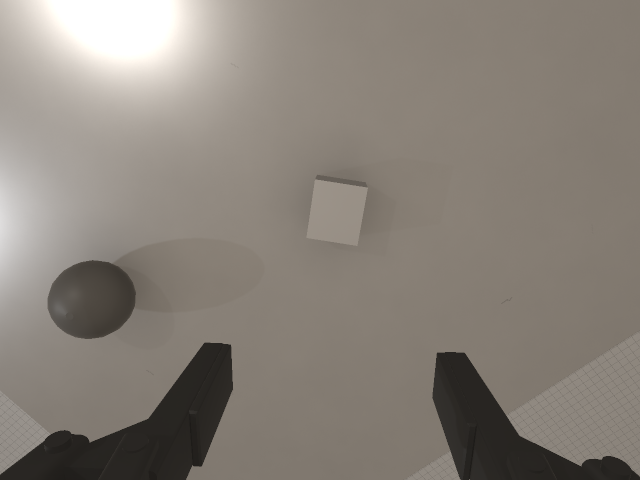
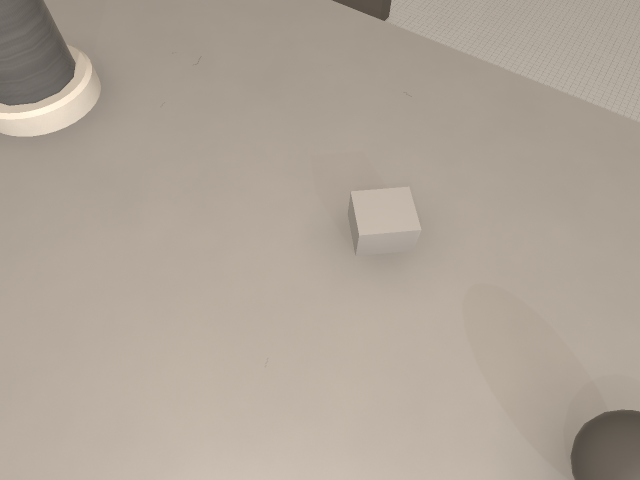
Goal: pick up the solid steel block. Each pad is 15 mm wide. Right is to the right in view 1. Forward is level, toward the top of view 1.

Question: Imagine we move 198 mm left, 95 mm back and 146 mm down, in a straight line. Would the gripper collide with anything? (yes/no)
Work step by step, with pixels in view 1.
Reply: Path of the gripper's tip: [332, 370] to [54, 366]
Height above the table: 175 mm to 29 mm
Nothing is in the way.
Answer: no

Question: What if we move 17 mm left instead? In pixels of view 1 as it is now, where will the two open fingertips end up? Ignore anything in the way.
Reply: [177, 365] and [376, 373]

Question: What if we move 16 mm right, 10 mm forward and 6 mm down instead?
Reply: [288, 326] and [486, 334]

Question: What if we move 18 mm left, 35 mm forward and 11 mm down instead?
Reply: [175, 241] and [372, 247]
